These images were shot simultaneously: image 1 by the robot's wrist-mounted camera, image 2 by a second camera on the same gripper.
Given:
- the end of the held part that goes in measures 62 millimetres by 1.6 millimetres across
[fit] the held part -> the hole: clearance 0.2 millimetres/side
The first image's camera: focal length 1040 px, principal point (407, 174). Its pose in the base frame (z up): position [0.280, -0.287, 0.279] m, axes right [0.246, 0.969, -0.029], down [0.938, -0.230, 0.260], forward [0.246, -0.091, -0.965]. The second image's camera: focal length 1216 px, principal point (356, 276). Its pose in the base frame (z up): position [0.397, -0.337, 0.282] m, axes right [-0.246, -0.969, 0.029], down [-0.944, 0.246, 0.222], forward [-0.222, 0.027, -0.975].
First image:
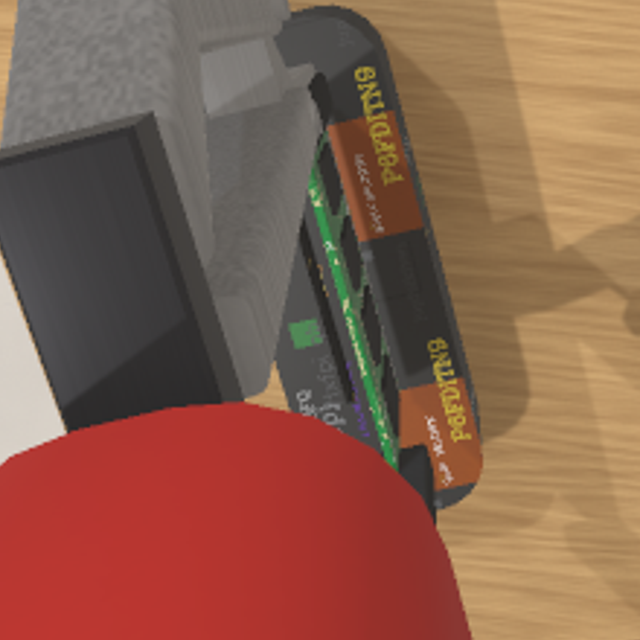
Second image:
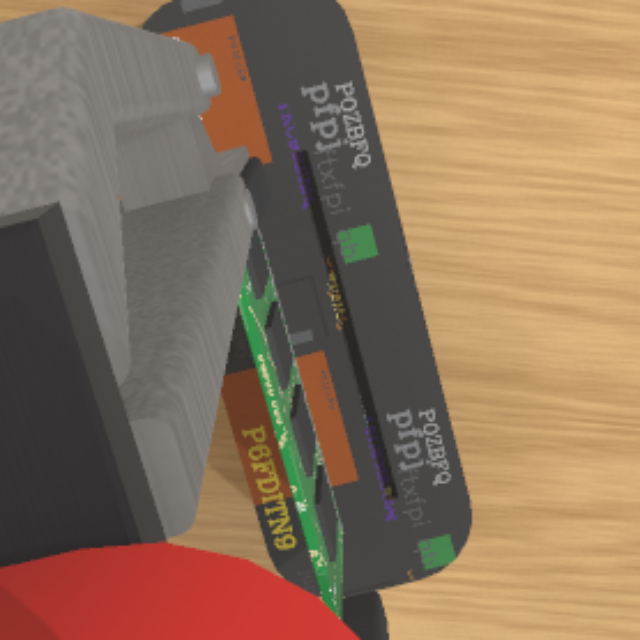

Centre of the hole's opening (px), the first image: (311, 264)
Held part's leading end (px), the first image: (356, 249)
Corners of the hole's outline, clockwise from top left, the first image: (264, 119), (274, 116), (356, 399), (346, 401)
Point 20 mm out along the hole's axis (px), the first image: (298, 302)
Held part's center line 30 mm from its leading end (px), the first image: (347, 305)
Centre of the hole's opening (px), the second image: (347, 331)
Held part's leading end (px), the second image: (292, 365)
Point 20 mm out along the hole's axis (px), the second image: (350, 366)
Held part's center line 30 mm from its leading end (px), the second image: (281, 431)
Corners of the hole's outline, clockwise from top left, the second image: (295, 157), (307, 154), (396, 493), (385, 496)
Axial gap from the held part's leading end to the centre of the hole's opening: 4 mm
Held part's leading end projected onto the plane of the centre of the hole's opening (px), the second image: (293, 358)
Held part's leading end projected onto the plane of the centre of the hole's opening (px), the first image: (358, 242)
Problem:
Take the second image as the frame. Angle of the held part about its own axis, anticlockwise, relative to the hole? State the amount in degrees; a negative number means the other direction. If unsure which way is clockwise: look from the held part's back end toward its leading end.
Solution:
0
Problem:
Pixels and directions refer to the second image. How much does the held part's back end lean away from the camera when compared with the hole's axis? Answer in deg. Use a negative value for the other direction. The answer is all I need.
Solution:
1
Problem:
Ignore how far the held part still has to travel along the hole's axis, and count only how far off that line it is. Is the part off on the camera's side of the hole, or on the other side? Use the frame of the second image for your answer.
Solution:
the other side
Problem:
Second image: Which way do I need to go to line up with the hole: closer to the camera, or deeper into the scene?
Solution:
Closer to the camera.
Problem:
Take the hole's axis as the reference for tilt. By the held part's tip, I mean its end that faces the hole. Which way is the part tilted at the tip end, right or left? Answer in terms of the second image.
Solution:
Right
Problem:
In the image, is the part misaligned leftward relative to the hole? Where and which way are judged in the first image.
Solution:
No
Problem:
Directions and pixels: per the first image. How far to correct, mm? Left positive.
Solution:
8 mm
